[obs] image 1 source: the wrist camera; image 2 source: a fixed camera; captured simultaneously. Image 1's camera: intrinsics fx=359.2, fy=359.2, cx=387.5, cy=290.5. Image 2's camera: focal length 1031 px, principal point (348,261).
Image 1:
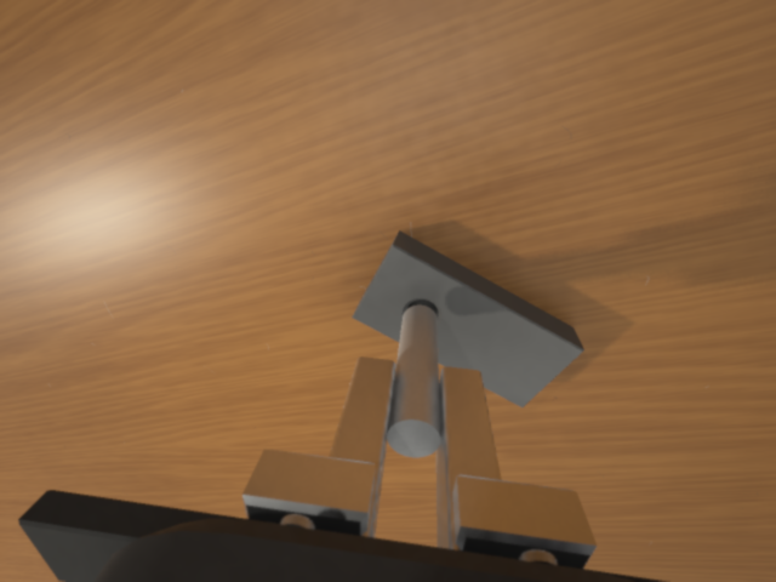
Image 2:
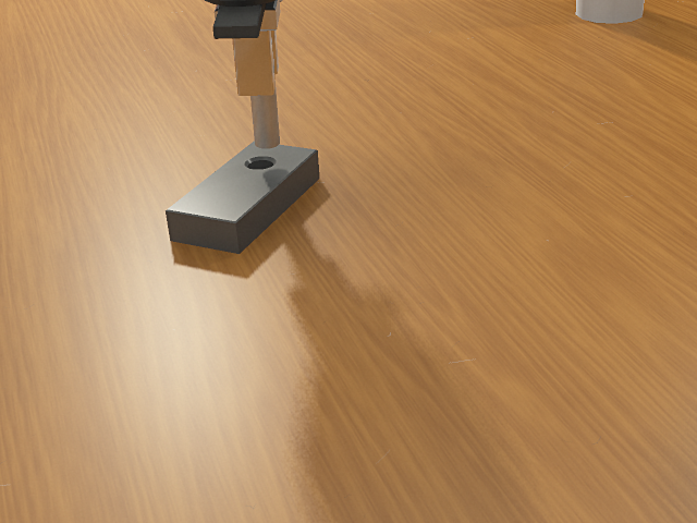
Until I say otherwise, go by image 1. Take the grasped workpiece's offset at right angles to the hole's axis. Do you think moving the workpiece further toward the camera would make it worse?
Yes
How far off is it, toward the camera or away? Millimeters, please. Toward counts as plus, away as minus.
+4.6 mm
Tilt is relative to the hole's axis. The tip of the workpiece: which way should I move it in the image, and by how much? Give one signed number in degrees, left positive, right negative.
-4°
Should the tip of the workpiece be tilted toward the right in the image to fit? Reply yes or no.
yes
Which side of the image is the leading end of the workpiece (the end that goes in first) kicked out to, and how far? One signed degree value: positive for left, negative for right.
4°
